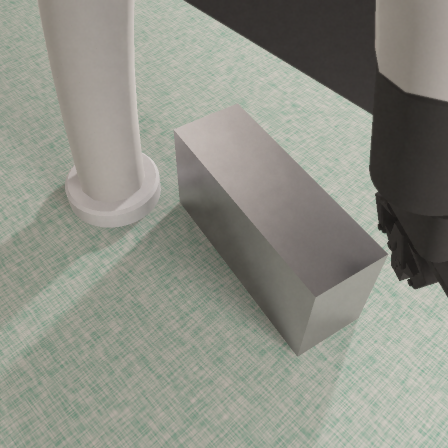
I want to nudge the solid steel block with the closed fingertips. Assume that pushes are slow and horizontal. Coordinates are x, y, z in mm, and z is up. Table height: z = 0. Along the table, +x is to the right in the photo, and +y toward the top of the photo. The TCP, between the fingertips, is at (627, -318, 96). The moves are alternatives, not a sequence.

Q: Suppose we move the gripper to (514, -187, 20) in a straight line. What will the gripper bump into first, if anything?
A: The solid steel block

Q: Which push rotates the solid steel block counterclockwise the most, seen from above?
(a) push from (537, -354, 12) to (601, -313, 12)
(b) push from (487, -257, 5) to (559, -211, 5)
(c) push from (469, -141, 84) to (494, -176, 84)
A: (a)

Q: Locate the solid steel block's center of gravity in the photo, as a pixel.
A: (265, 223)
